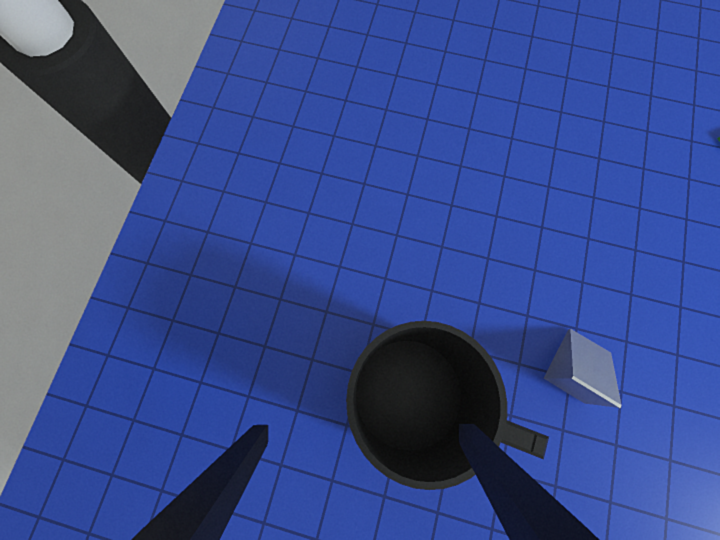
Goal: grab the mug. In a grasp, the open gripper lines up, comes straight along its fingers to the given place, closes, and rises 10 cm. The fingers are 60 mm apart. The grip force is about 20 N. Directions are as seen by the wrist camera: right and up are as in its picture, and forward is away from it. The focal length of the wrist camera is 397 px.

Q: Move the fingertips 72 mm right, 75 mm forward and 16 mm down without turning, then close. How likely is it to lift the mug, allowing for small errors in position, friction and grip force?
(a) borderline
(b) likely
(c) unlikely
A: a

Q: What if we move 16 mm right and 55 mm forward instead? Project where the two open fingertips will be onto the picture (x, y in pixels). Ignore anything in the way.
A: (331, 383) and (463, 382)

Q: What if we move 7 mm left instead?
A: (247, 433) and (437, 432)

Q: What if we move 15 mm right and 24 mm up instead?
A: (315, 357) and (505, 357)

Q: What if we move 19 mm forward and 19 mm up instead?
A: (280, 360) and (446, 359)

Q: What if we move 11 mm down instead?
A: (268, 469) and (458, 468)

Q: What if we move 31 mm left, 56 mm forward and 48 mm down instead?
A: (229, 487) and (360, 487)

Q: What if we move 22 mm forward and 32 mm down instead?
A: (281, 494) and (444, 494)

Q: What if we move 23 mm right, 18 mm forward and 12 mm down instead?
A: (342, 446) and (508, 446)
